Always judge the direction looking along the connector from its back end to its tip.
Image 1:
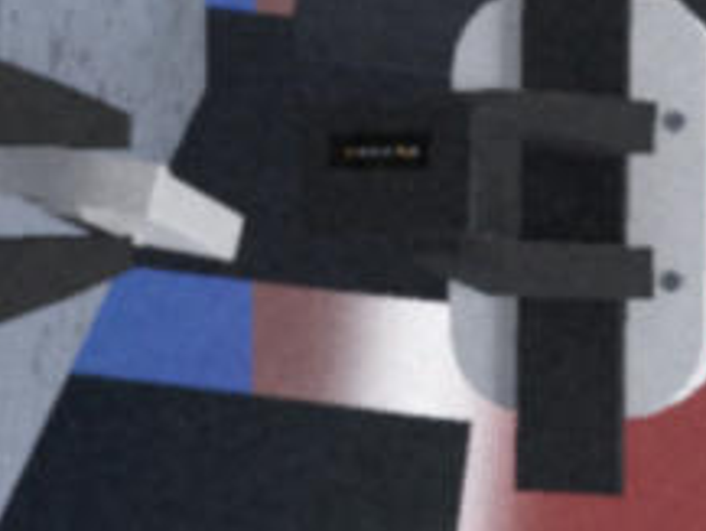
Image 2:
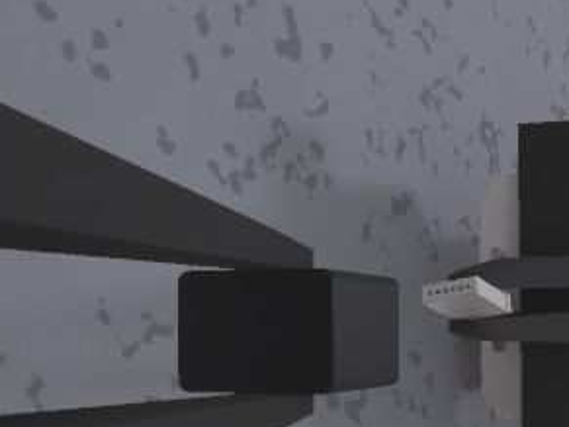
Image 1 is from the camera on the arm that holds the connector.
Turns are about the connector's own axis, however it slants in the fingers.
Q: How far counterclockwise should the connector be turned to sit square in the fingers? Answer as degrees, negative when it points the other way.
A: 9
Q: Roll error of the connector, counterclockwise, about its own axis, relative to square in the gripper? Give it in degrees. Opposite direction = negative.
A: -9
